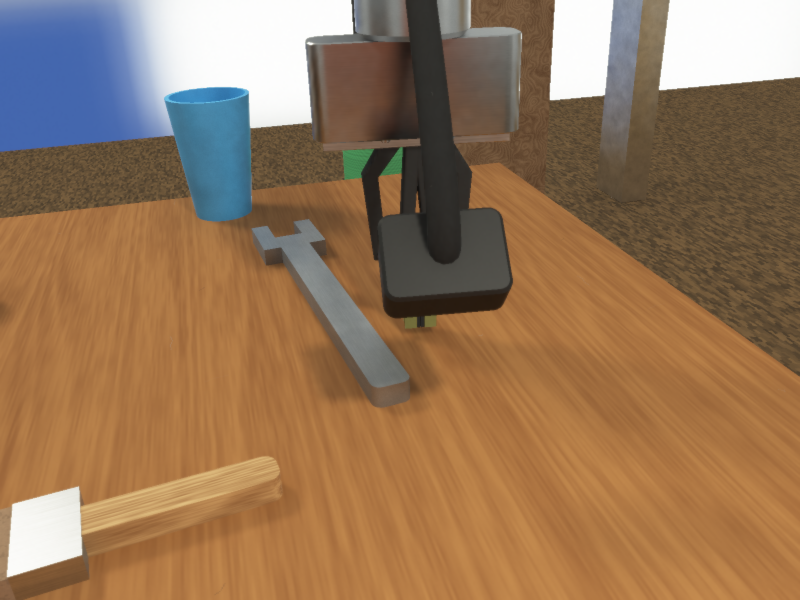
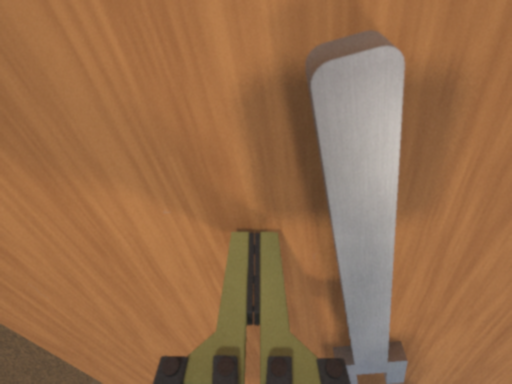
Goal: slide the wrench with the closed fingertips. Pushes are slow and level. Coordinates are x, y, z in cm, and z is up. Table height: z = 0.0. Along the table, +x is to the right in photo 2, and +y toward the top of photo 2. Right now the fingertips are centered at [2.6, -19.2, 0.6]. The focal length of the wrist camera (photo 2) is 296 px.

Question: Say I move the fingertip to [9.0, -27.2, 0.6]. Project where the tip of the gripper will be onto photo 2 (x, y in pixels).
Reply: [362, 324]

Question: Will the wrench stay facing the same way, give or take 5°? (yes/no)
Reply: yes
